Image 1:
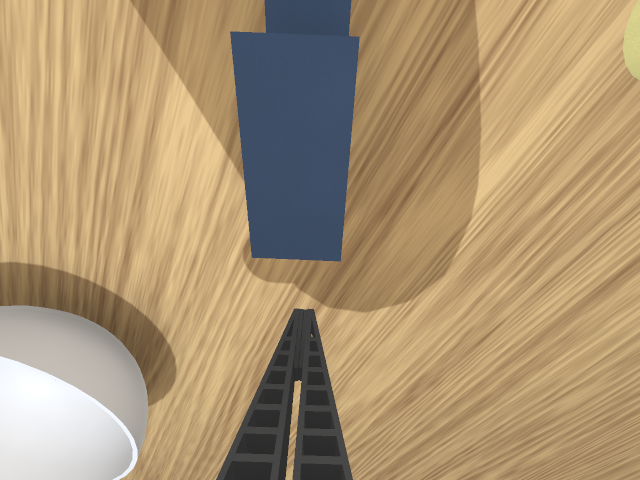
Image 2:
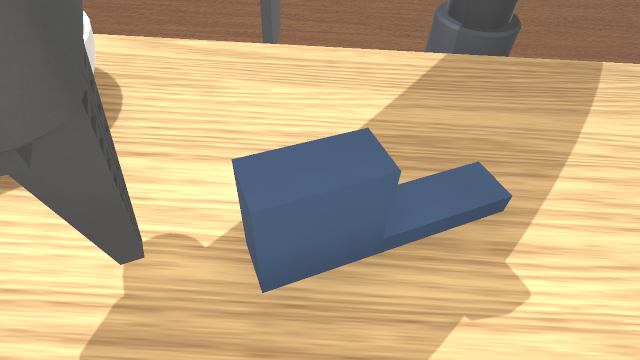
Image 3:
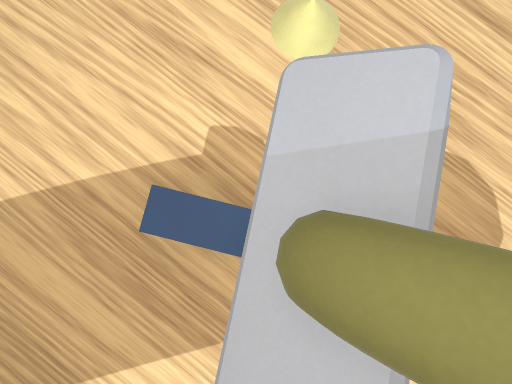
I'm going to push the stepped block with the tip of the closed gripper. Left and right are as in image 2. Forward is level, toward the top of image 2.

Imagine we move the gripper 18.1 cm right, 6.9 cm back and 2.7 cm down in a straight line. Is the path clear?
Yes.
